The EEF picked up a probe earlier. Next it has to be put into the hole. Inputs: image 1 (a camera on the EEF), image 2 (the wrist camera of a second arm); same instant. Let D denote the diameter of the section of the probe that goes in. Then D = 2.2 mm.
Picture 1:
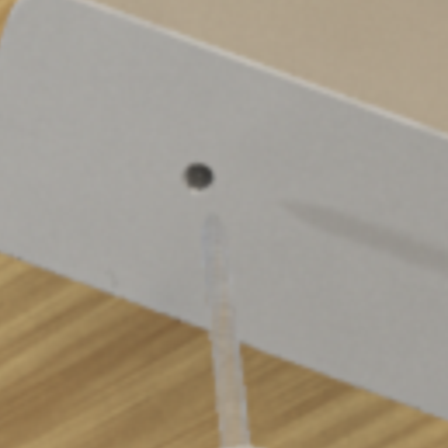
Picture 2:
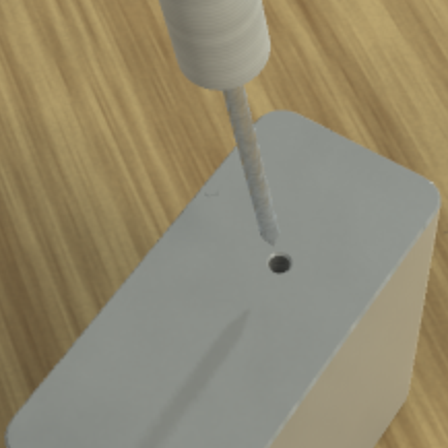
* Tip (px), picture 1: (211, 213)
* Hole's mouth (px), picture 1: (198, 178)
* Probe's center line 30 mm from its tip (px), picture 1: (232, 409)
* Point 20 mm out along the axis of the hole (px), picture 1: (169, 276)
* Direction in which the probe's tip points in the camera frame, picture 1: [0.02, -0.52, 0.85]
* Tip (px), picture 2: (272, 245)
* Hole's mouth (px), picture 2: (279, 262)
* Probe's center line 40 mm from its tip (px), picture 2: (224, 55)
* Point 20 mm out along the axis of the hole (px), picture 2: (282, 160)
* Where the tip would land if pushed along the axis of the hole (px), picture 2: (272, 275)
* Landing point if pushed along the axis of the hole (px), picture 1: (219, 183)
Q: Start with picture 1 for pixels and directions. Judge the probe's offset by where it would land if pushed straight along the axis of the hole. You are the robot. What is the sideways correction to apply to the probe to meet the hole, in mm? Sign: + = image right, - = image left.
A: -2 mm
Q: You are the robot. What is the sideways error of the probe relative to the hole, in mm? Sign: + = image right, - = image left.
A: +2 mm
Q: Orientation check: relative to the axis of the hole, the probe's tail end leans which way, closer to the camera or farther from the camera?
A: Farther
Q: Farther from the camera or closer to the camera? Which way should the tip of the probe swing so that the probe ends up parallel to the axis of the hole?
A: Farther
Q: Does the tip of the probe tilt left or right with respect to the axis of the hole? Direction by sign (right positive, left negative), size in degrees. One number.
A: -10
